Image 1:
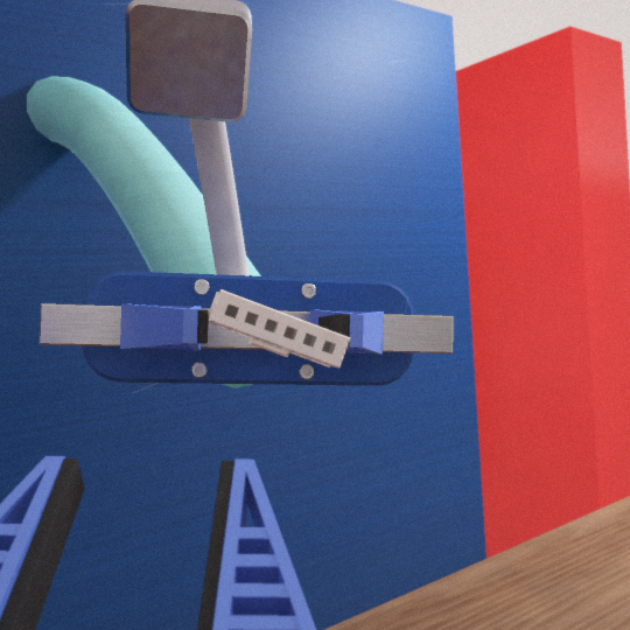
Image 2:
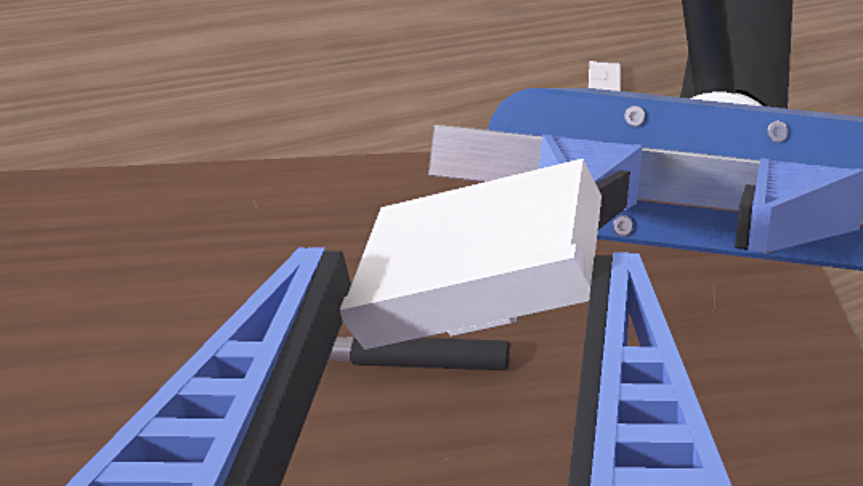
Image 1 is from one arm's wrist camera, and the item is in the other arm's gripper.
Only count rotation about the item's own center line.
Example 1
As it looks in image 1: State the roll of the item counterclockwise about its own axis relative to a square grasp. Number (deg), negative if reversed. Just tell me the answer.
-19
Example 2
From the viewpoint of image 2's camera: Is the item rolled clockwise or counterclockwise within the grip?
counterclockwise
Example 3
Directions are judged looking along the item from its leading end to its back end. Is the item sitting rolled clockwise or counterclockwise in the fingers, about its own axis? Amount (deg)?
clockwise, 19 degrees
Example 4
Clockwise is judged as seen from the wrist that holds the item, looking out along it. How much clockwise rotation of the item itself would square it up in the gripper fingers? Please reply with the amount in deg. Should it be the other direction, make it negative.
19
